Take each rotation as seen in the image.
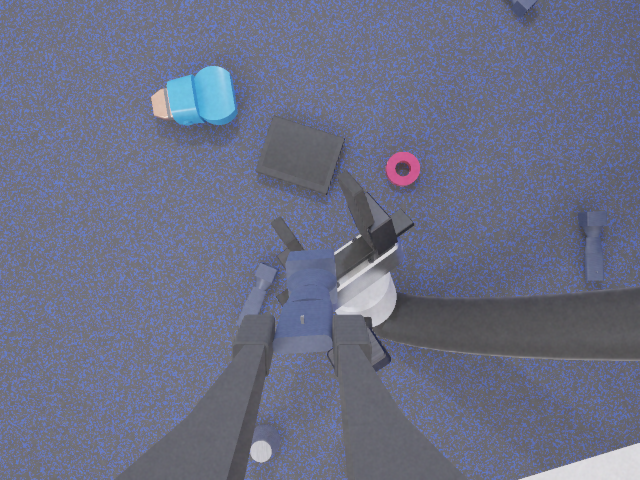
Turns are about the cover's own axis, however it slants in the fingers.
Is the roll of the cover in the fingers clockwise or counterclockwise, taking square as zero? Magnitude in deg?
Counterclockwise, 5°
